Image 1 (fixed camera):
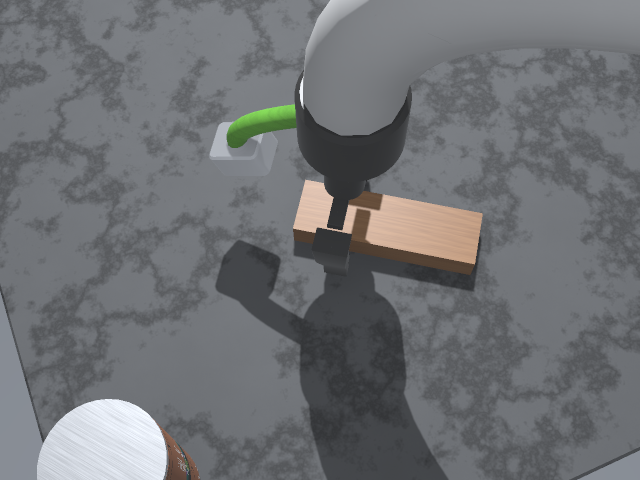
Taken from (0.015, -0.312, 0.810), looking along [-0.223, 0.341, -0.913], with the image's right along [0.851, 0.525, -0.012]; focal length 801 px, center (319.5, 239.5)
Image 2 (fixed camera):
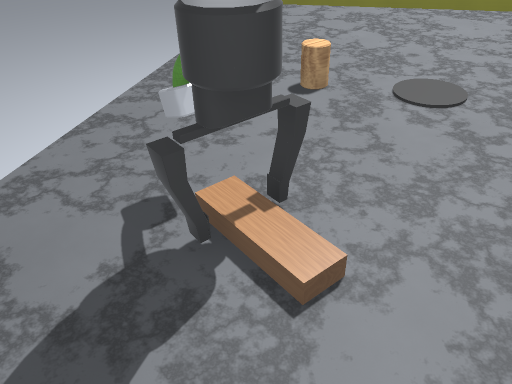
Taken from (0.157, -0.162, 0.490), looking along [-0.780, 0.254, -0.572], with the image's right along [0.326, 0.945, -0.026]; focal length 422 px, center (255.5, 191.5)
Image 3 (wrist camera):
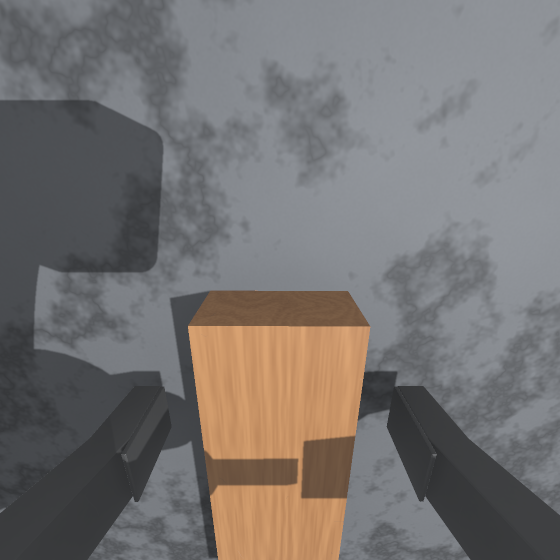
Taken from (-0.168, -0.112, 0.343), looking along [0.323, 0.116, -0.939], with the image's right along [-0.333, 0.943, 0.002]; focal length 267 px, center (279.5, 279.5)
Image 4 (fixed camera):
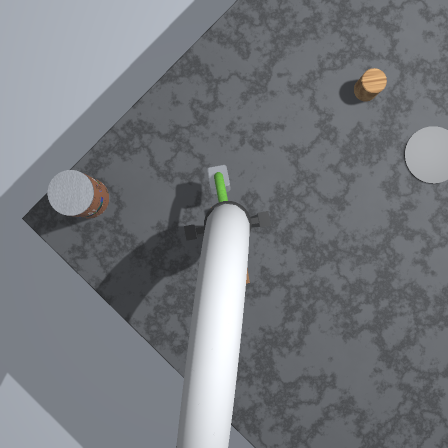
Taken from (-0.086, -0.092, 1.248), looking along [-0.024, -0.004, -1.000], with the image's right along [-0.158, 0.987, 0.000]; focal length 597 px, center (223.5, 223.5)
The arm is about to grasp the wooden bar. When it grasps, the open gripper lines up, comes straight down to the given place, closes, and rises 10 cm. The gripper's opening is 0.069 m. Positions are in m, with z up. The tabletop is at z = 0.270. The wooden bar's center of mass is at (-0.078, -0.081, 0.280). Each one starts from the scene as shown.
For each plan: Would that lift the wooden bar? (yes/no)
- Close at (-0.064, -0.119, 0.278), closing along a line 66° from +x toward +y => no
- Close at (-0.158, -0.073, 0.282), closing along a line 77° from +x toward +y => no
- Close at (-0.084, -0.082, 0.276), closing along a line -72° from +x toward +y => yes
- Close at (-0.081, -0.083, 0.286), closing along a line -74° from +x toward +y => yes
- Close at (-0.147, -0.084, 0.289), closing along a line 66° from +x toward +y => no
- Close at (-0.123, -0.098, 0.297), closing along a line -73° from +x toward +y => no
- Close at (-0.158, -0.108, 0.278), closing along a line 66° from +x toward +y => no
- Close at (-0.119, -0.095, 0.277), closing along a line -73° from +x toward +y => yes
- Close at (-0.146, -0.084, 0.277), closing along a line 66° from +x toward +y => no
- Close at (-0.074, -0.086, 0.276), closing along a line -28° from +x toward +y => no
